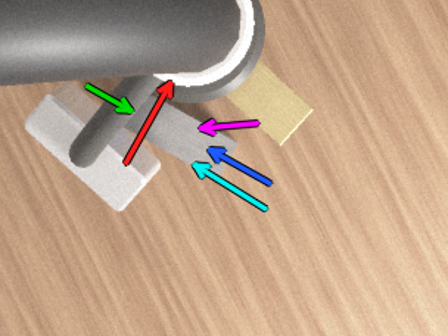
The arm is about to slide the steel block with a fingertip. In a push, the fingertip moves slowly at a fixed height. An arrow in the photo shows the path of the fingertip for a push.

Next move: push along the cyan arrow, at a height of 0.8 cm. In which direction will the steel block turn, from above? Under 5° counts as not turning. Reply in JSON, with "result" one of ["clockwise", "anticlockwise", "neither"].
{"result": "clockwise"}
